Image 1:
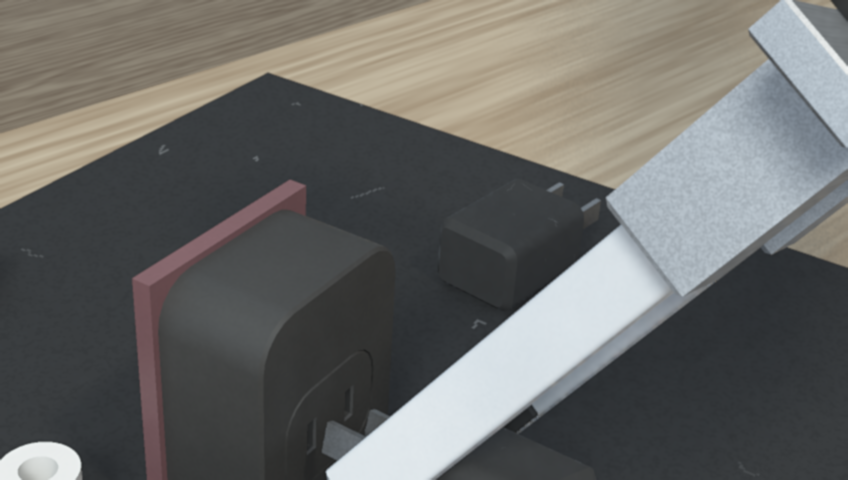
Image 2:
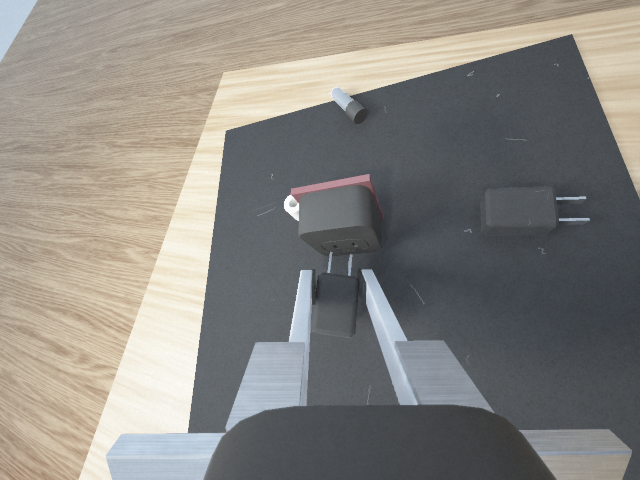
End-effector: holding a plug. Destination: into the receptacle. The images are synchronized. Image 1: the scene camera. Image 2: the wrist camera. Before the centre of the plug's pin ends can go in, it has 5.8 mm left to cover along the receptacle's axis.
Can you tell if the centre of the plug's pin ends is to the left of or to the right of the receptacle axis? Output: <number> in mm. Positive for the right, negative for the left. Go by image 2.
-3

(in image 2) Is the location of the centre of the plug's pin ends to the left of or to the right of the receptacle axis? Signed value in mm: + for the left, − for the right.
3

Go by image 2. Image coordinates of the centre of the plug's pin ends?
x=340, y=254

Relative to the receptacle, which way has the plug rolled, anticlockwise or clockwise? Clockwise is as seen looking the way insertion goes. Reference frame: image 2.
Clockwise

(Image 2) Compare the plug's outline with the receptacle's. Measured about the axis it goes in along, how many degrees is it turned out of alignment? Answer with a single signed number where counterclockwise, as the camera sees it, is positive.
-19.3 degrees

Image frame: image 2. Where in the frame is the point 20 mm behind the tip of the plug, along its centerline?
x=337, y=284

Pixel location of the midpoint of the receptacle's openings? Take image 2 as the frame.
x=345, y=245

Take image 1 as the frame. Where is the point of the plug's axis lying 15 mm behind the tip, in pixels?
x=406, y=459

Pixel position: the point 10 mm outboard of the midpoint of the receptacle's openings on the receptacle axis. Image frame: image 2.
x=345, y=260

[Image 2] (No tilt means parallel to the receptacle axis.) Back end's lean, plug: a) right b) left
b

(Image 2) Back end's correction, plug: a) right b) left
a

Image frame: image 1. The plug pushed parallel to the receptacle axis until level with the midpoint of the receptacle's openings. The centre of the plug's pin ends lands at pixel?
x=323, y=418

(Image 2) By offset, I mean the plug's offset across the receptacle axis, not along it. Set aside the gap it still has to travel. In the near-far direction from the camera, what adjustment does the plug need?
Move it farther from the camera.

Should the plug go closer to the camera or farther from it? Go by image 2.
Farther

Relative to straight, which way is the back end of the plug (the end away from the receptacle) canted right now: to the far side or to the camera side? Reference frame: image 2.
Camera side

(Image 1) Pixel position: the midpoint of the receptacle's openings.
x=330, y=419

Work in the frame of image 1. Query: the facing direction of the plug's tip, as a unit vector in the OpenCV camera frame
[-0.78, -0.29, 0.55]

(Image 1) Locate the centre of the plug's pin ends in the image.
x=347, y=429

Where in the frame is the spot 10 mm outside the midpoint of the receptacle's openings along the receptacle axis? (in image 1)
x=372, y=438

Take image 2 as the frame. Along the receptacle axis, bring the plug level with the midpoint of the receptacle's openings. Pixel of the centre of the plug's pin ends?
x=340, y=245

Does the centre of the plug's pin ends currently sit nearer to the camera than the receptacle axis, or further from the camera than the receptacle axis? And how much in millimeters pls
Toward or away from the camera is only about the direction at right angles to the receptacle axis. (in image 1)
3 mm nearer

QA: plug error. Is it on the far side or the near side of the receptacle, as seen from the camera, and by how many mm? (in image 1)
Near side, 3 mm
